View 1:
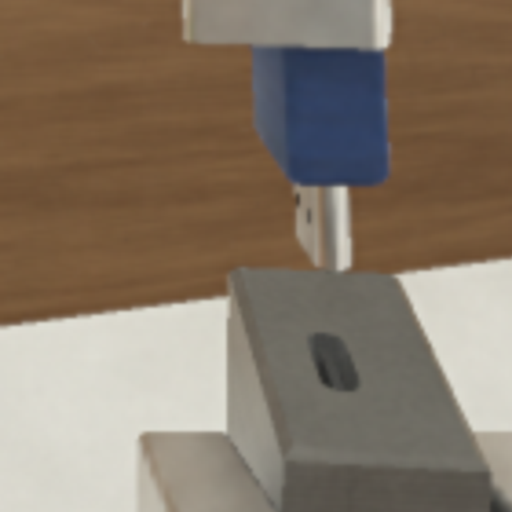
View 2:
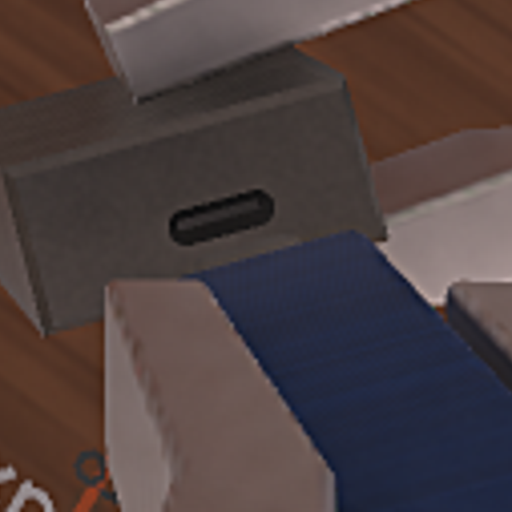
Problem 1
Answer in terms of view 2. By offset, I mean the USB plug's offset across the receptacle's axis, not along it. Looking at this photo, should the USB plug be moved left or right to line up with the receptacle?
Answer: It should be moved right.
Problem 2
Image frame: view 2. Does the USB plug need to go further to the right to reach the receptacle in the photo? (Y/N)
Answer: Y
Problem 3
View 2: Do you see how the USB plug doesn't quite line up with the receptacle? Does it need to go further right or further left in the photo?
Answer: It needs to go further right.
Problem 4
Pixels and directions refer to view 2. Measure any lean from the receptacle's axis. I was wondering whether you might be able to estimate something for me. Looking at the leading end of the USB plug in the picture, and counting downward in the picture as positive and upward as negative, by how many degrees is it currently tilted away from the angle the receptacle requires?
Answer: -3.9°
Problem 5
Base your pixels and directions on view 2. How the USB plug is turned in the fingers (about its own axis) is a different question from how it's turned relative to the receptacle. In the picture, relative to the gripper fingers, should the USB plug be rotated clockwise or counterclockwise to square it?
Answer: It should be rotated clockwise.
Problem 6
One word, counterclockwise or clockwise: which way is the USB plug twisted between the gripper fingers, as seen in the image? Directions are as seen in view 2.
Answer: counterclockwise
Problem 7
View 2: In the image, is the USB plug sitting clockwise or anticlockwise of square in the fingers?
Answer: anticlockwise
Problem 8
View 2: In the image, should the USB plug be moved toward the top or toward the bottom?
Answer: Top
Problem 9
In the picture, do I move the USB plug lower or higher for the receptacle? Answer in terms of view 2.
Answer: Move it higher in the picture.
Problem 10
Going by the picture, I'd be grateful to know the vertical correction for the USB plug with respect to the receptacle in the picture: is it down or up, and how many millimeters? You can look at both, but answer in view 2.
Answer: Up, 0.9 mm
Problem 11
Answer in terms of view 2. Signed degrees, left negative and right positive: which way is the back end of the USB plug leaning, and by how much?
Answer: -4.9°
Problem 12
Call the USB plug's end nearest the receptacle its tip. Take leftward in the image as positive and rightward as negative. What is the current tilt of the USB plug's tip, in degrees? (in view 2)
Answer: -4.9°
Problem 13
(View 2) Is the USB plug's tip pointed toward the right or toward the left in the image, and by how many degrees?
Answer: Toward the right, 4.9°
